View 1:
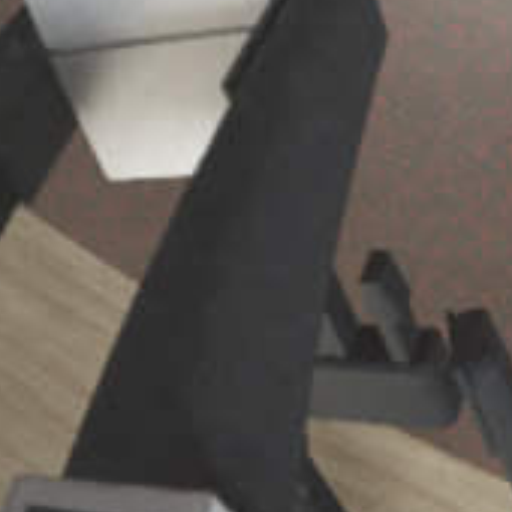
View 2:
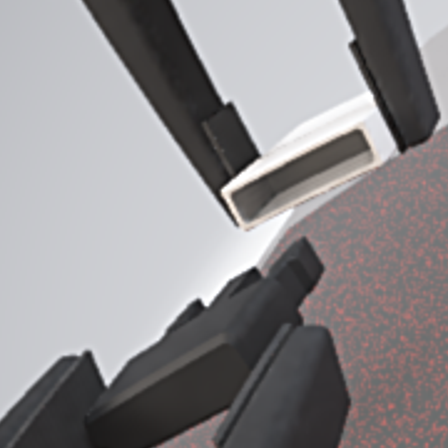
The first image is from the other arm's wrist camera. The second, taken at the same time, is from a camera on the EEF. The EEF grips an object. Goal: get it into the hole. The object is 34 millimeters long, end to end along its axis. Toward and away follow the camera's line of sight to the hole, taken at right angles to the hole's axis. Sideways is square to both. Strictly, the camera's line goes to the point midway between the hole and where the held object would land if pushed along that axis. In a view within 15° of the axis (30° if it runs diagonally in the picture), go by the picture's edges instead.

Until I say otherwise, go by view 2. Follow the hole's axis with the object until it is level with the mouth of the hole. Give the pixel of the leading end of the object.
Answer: (305, 223)

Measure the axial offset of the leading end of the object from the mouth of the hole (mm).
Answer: 28.1 mm

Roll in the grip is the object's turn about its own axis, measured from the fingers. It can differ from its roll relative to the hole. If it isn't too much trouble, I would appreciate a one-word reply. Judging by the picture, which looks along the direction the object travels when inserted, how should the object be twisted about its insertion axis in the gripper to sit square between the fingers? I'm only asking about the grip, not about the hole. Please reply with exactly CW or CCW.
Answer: CW

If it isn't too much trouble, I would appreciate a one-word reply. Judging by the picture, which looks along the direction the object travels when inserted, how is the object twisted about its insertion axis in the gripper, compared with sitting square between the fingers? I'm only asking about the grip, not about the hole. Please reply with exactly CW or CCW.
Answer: CCW

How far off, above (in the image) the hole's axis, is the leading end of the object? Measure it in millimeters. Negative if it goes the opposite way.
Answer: -9.6

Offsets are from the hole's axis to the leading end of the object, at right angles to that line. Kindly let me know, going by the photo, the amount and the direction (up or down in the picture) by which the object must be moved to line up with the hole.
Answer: Up, 9.6 mm

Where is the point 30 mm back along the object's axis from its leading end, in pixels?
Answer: (177, 389)

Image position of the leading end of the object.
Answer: (253, 286)

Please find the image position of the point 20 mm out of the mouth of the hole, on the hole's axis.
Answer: (261, 215)

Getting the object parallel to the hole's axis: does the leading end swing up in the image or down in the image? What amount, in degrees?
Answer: down, 1°

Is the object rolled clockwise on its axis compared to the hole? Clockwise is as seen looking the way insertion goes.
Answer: no

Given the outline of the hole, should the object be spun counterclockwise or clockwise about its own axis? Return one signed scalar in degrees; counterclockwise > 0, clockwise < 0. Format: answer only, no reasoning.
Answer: -3

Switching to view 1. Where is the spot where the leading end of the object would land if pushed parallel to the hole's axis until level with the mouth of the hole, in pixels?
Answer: (231, 108)

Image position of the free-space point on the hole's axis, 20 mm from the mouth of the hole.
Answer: (281, 265)

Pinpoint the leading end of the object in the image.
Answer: (300, 262)

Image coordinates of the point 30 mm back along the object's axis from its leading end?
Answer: (360, 388)

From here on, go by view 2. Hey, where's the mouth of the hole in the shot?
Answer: (299, 177)

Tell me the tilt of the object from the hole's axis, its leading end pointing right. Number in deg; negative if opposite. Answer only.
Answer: 2

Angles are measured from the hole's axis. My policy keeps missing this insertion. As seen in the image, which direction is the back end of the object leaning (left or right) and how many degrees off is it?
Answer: Left, 2 degrees

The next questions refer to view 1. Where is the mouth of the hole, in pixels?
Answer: (227, 149)

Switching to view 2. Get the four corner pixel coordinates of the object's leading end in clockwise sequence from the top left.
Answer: (187, 303), (305, 235), (326, 269), (209, 334)

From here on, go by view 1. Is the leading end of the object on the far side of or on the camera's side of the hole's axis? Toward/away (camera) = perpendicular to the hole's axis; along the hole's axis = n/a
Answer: far side
